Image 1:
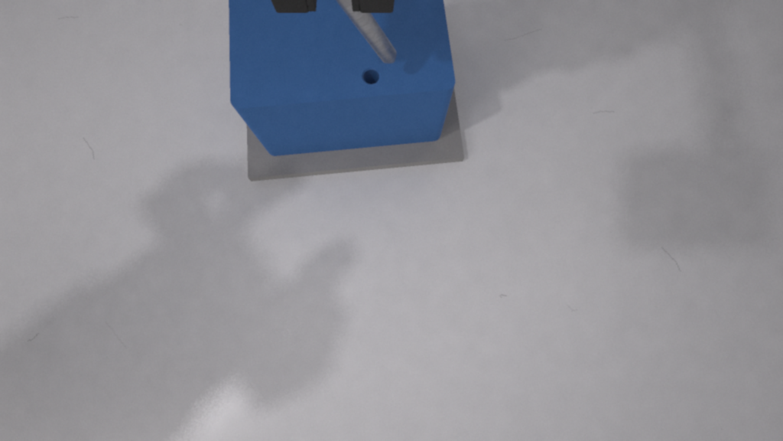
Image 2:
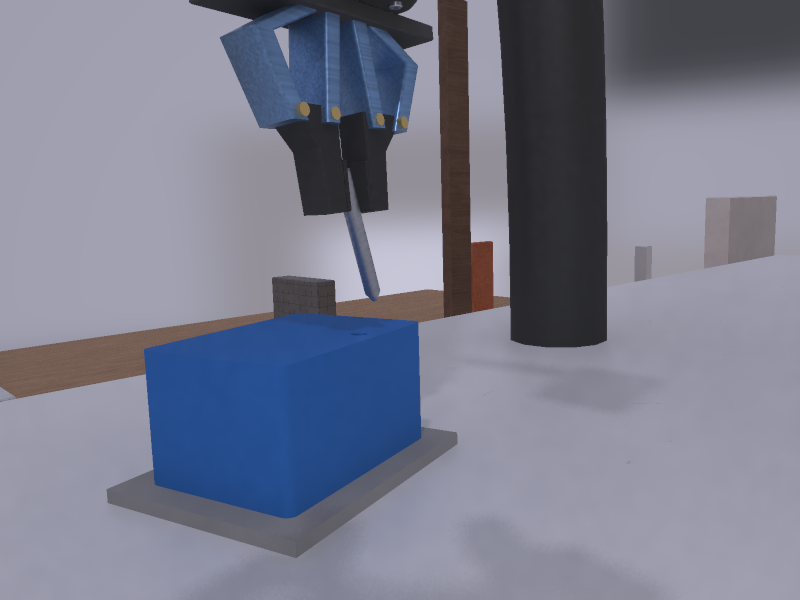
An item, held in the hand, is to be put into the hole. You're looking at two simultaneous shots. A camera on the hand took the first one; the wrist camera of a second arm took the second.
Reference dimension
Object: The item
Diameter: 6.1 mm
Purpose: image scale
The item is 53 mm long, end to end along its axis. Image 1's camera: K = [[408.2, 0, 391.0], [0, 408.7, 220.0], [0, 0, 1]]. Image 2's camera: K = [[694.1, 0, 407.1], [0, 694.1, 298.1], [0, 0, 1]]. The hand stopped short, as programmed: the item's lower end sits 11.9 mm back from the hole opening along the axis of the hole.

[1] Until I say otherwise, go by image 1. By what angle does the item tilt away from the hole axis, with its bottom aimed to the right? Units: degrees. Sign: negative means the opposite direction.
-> +22
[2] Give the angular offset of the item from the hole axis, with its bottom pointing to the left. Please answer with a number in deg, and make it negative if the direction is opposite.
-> -22
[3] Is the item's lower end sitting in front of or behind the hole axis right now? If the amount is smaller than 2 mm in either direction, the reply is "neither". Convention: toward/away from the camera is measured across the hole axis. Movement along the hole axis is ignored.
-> neither
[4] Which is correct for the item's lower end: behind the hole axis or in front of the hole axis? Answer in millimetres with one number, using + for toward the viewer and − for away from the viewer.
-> +2
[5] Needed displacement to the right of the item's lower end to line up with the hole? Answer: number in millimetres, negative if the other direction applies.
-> -8
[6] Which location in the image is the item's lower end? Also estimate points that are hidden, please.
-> (392, 60)
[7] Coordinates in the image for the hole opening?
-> (371, 76)
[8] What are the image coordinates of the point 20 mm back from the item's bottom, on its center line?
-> (369, 28)
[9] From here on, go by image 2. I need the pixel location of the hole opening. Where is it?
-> (359, 333)
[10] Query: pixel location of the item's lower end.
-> (374, 299)
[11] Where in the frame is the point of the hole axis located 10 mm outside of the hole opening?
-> (358, 307)
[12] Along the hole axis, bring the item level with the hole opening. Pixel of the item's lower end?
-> (375, 330)
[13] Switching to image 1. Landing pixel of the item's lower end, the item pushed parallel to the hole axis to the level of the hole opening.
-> (392, 78)
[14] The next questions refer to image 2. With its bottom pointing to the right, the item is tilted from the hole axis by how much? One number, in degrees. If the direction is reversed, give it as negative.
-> +11
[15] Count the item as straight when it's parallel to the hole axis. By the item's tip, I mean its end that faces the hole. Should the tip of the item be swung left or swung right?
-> It should be swung left.
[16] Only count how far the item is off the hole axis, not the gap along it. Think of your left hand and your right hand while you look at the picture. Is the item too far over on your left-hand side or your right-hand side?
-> It's too far over on the right-hand side.
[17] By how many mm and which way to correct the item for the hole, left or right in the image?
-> 6 mm left
